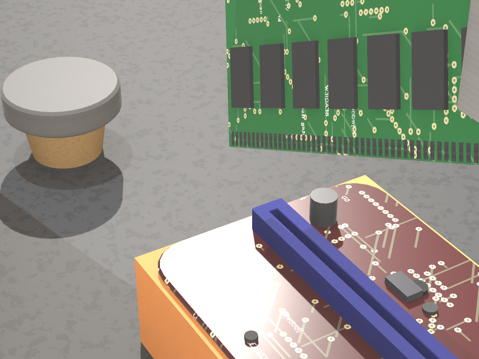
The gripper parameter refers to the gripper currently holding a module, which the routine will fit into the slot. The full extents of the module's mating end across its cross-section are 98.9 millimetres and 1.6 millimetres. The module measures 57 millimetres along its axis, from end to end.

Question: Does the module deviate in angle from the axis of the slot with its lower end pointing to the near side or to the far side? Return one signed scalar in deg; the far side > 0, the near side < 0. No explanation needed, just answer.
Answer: -29

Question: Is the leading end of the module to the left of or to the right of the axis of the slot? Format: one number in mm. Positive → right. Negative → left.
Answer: -10.6

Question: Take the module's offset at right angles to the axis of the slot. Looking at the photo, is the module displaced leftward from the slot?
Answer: Yes

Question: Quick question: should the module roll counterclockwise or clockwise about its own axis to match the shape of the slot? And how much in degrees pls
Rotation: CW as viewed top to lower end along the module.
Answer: 0°

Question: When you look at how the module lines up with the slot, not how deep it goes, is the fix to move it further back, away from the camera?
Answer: Yes

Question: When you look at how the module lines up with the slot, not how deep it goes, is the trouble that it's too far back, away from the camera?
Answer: No

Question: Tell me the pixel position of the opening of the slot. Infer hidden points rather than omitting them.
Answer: (381, 310)

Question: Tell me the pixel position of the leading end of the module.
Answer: (347, 155)

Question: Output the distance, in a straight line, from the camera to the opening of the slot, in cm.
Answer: 26.8 cm

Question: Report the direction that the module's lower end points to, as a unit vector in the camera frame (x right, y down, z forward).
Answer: [0.03, 1.00, 0.09]

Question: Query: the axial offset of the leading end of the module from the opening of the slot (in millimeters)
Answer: 50.9 mm

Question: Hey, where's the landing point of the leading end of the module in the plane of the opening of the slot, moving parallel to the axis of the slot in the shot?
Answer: (336, 332)

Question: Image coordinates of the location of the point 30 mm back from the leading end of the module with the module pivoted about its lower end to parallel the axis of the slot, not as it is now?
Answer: (355, 28)
